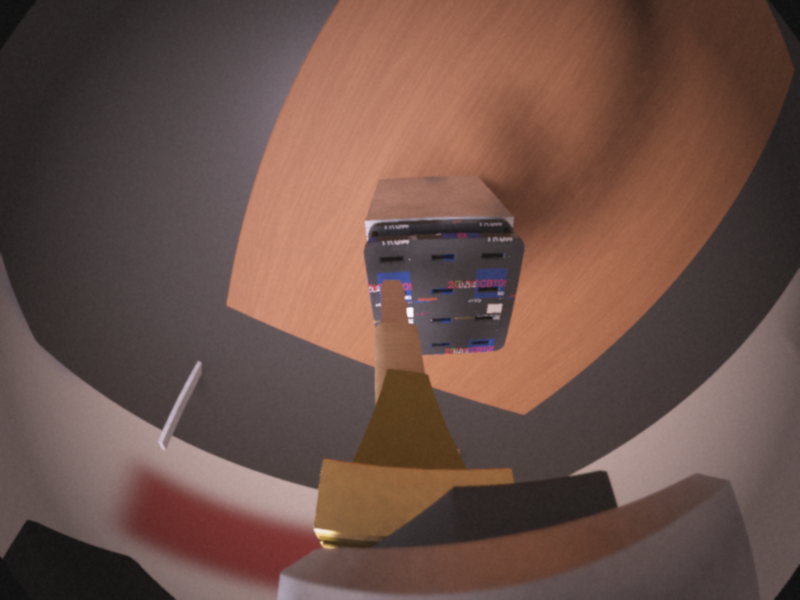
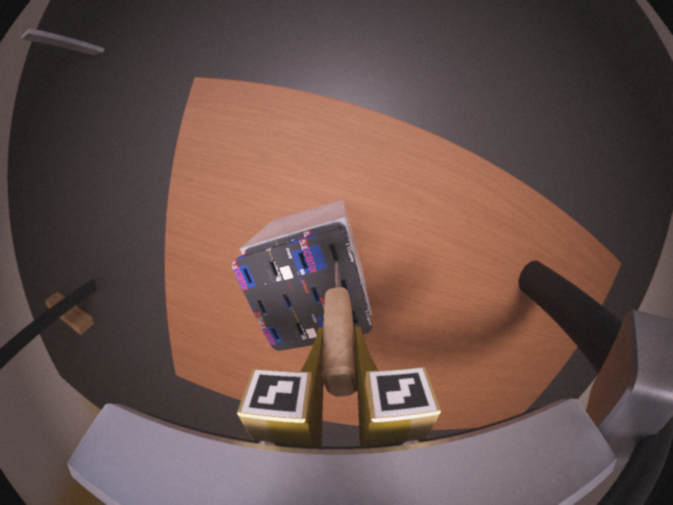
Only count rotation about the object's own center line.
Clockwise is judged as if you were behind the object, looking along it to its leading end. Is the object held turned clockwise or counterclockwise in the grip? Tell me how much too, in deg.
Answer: 9° counterclockwise
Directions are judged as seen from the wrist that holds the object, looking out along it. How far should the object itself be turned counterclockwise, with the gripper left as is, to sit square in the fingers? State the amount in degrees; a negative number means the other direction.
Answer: -9
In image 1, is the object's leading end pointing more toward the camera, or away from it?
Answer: away
